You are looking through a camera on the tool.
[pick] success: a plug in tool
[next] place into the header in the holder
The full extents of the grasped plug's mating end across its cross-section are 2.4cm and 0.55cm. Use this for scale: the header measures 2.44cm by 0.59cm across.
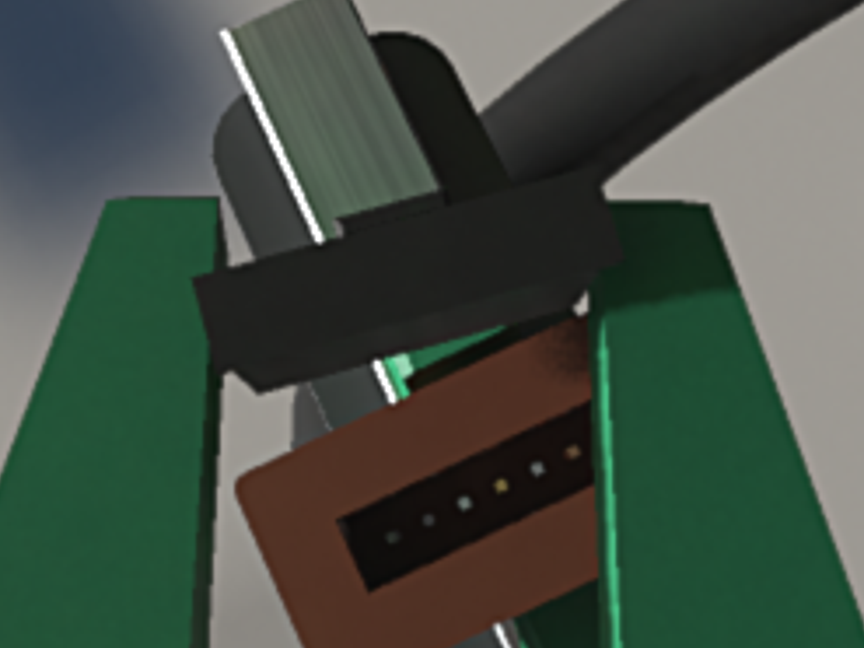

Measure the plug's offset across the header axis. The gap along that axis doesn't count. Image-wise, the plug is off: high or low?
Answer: High

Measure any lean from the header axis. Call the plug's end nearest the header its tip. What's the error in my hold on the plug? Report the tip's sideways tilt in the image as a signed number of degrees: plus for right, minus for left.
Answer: -2°

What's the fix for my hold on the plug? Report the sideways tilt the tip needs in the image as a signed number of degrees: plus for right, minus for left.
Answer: 2°

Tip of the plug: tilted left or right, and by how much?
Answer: Left by 2°

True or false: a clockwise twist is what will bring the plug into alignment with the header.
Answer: False

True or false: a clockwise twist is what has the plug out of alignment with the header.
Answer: True

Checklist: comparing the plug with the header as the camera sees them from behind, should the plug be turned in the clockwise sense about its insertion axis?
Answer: No

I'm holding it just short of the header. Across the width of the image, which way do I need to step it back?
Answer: To the right.

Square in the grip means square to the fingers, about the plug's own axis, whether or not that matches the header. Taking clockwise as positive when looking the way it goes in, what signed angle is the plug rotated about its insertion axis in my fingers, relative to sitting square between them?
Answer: -16°

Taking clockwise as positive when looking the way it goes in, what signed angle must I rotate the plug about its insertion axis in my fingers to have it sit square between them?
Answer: 16°
